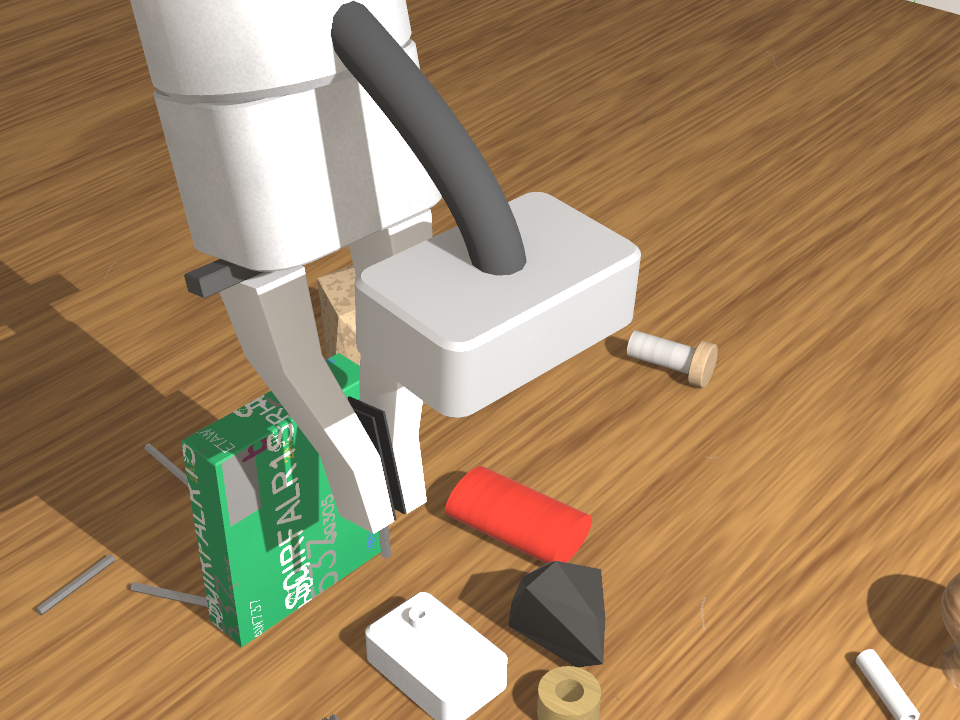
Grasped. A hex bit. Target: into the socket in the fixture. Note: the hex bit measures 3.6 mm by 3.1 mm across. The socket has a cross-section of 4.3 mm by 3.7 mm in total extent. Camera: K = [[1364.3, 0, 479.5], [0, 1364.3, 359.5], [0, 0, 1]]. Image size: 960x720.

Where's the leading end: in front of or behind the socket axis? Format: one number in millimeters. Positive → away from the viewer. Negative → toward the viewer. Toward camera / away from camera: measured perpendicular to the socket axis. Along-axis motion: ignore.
-12.2
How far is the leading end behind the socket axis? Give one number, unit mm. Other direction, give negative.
-12.2
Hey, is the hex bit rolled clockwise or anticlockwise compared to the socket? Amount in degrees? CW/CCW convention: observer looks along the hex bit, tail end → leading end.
Can't tell exactly from this view: probably between 21° clockwise and 11° anticlockwise. I'd look again from closer, or from another side.
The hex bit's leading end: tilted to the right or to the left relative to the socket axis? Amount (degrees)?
2° right
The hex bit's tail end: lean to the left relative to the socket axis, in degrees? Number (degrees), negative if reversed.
2
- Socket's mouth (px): (419,613)
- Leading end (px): (386,555)
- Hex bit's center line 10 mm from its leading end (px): (384,532)
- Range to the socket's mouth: 49.9 cm
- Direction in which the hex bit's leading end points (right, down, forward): [0.04, 0.83, 0.55]
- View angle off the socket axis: 43°
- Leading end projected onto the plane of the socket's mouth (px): (390,640)
